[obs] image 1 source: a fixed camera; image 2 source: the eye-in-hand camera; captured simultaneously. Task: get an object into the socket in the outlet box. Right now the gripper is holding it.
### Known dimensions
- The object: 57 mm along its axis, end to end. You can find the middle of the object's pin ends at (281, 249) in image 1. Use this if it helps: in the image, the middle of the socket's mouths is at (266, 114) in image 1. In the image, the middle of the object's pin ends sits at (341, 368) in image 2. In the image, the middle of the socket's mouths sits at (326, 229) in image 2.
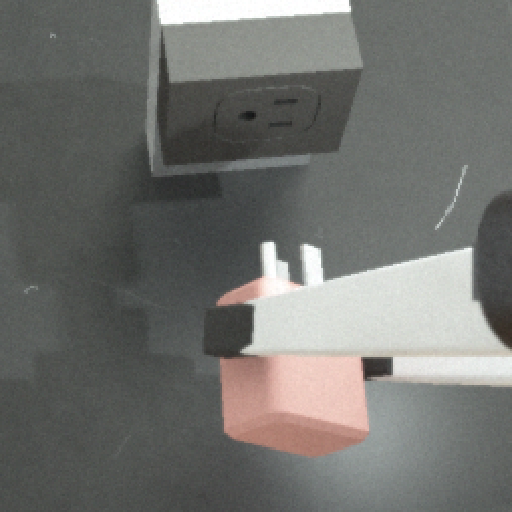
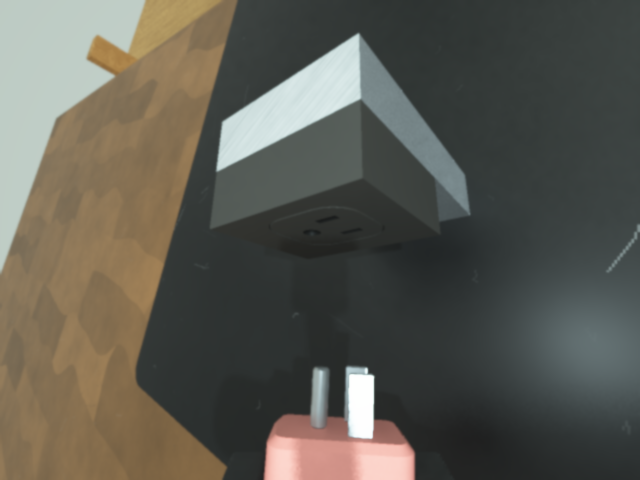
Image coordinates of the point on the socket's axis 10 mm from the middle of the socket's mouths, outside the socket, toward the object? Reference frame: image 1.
(271, 142)
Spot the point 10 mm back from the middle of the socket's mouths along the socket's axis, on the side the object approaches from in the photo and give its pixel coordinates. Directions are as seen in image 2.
(326, 260)
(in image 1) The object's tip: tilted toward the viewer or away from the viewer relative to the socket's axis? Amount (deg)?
Toward, 1 degree
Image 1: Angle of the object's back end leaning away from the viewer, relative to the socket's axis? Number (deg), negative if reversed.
1
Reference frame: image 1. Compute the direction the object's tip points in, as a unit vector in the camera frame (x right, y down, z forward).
[-0.04, -0.89, 0.46]
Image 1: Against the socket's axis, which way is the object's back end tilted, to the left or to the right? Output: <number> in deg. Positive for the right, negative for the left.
-5
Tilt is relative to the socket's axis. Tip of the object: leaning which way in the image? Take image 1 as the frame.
Right
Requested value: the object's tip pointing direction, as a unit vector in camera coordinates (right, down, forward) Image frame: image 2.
[0.06, -0.97, 0.22]
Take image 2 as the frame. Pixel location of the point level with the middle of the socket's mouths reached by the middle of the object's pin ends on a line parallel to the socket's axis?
(340, 236)
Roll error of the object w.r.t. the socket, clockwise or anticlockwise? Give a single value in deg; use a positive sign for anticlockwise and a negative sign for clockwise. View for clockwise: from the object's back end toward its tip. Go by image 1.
-39
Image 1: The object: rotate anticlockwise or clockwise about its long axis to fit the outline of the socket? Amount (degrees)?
Anticlockwise, 39 degrees
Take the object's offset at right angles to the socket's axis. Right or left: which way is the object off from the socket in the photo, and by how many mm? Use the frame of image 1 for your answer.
Left, 2.7 mm
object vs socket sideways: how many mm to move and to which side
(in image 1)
2.7 mm, right
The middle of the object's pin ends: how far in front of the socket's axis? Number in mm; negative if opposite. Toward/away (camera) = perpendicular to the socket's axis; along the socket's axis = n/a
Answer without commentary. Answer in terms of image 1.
-8.7
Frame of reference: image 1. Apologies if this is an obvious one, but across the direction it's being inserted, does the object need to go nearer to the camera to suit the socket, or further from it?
nearer
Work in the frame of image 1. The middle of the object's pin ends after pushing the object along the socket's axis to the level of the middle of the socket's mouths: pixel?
(260, 130)
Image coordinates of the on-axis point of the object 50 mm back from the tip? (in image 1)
(295, 415)
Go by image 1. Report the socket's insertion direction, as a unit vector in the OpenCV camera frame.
[-0.12, -0.86, 0.49]
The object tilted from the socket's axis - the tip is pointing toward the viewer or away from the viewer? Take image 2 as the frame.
Toward
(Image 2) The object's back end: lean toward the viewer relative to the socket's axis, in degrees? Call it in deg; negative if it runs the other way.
-5
